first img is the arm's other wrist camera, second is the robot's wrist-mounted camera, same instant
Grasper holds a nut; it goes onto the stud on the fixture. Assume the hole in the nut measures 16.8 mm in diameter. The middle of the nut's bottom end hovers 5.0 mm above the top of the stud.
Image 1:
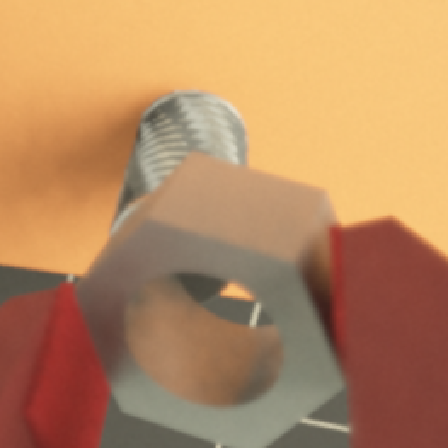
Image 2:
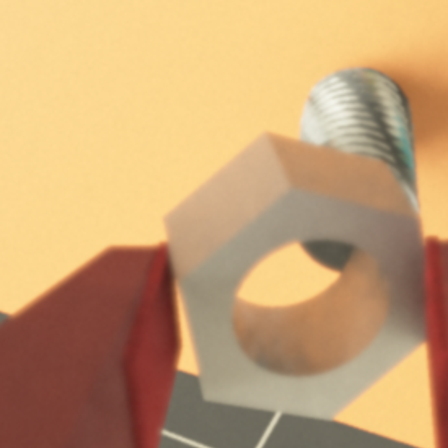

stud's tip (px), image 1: (174, 253)
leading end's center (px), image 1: (242, 264)
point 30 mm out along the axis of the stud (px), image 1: (147, 427)
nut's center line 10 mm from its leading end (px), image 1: (213, 319)
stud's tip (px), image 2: (355, 222)
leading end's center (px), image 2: (285, 243)
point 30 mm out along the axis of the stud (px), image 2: (354, 385)
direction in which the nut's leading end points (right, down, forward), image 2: [-0.27, -0.38, 0.89]
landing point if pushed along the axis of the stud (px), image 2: (287, 221)
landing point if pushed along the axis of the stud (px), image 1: (243, 241)

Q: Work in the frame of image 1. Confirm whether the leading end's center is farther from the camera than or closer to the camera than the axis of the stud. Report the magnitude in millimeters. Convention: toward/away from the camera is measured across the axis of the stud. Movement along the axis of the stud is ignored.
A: closer, 3 mm

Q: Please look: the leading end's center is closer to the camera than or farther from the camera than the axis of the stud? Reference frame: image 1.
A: closer

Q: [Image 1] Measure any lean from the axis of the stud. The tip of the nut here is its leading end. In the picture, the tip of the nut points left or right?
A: right

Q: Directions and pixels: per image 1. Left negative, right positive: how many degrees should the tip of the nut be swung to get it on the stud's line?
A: -15°

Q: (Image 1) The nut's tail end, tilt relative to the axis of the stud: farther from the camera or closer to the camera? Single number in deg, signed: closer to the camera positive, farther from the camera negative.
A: -6

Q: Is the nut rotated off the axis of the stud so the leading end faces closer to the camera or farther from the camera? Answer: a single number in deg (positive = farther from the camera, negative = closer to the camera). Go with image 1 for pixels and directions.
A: -6

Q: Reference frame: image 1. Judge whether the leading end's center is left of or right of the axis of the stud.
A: right
